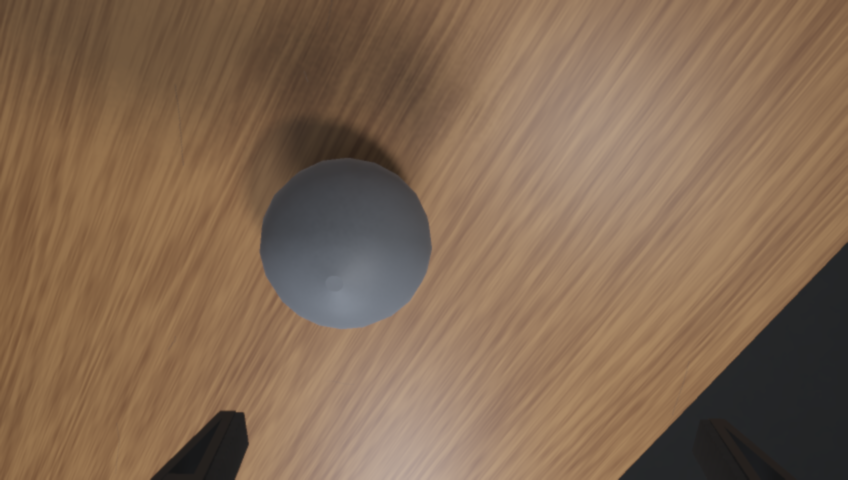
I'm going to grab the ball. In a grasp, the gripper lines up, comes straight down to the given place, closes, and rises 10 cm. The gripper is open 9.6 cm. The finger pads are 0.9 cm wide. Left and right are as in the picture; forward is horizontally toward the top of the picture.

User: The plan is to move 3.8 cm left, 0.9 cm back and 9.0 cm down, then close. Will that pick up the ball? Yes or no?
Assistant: No

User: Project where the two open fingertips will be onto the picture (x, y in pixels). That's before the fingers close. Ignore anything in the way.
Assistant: (217, 272) and (480, 276)

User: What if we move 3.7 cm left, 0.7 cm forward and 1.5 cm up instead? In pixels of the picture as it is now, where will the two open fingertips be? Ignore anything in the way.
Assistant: (23, 456) and (538, 465)
